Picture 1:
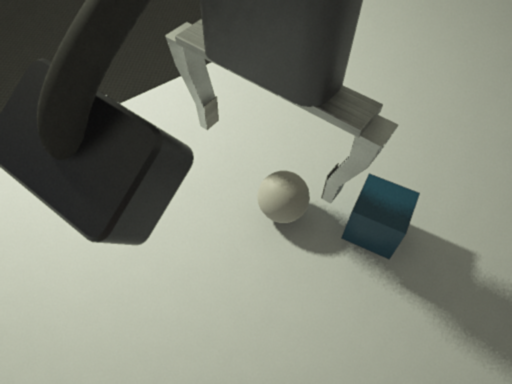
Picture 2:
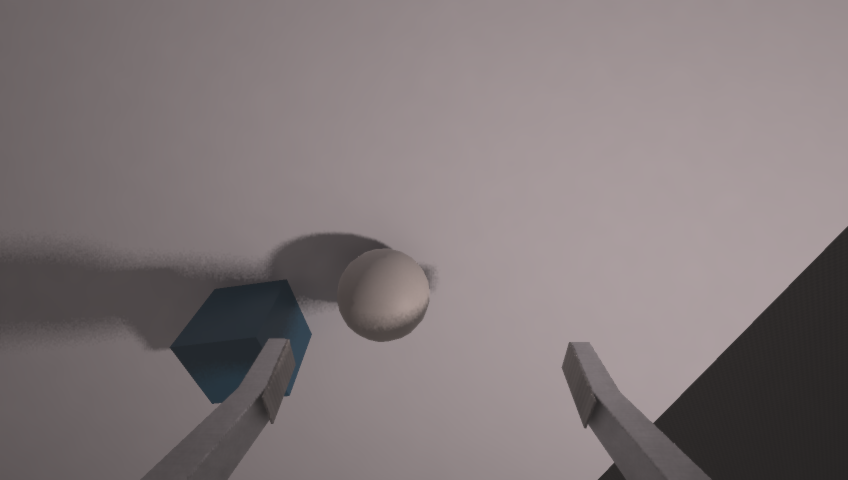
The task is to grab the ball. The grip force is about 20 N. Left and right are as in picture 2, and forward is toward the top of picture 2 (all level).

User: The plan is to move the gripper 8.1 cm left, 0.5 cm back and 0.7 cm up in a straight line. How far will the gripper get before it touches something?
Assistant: All the way
